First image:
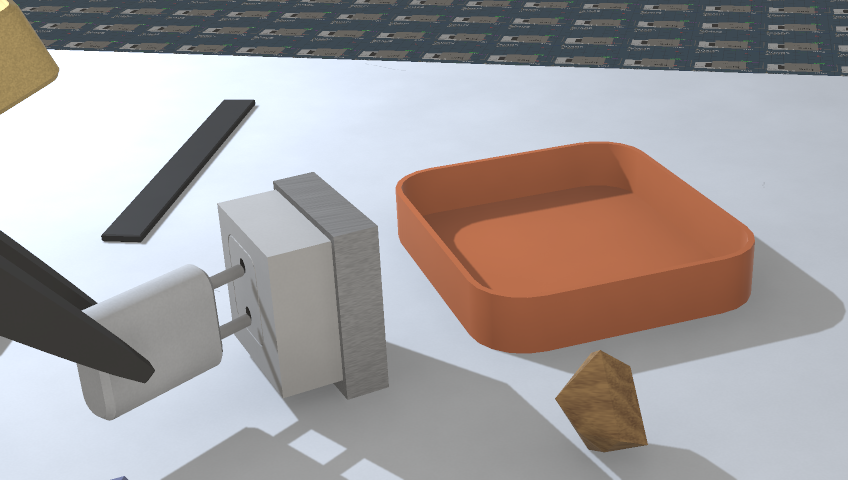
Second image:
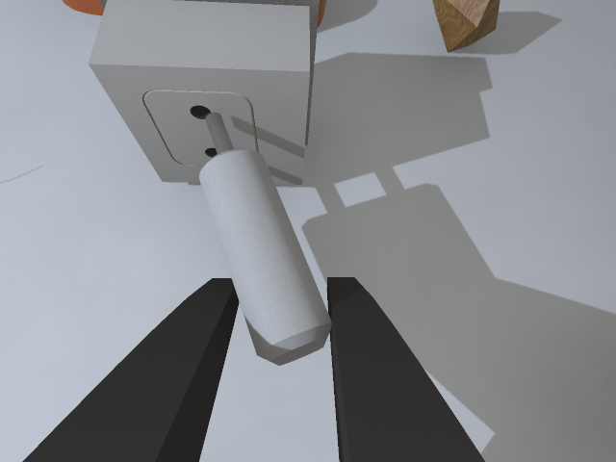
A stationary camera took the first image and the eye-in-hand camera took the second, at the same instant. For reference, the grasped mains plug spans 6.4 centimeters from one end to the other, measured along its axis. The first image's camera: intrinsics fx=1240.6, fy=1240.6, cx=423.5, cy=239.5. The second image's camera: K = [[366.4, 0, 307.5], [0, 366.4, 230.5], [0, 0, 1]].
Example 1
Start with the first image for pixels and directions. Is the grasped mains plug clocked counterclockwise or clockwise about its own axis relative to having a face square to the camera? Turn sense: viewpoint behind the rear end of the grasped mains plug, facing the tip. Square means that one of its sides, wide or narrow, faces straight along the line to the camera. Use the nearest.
clockwise
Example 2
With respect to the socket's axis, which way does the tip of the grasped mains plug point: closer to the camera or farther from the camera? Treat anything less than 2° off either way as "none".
farther
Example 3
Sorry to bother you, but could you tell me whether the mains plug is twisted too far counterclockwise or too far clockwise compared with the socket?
Counterclockwise
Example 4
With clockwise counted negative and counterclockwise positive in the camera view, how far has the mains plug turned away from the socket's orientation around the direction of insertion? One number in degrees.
+3°
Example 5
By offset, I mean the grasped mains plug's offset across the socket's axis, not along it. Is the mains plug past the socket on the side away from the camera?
No
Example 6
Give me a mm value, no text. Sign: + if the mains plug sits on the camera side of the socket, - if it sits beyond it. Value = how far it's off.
3.7
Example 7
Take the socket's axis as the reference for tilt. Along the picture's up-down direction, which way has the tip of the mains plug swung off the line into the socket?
Upward
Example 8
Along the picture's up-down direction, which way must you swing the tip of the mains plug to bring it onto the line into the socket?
Downward
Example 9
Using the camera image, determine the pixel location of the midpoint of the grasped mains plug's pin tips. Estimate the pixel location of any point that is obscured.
(244, 294)
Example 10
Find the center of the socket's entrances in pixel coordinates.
(245, 290)
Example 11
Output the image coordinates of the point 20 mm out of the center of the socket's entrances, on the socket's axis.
(190, 304)
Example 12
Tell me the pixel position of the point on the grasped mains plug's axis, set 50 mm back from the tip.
(125, 352)
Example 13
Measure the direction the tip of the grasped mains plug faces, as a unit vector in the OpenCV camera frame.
[0.66, -0.34, 0.67]
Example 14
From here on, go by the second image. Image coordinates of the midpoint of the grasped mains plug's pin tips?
(220, 138)
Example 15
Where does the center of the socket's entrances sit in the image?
(207, 134)
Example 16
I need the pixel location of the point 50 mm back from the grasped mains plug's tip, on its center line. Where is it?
(279, 296)
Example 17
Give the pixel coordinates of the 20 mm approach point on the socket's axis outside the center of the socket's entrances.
(200, 194)
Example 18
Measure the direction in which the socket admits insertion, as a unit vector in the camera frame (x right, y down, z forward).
[0.00, -0.92, 0.38]
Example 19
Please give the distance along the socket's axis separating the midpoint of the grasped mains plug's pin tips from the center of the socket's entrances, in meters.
0.0017 m
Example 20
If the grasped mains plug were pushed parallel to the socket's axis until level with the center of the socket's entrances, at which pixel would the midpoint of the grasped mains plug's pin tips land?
(221, 133)
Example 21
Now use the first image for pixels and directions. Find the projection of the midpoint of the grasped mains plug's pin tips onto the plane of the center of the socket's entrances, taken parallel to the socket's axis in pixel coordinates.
(249, 293)
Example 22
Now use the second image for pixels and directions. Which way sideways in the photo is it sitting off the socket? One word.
right
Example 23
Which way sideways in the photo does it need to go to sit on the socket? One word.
left
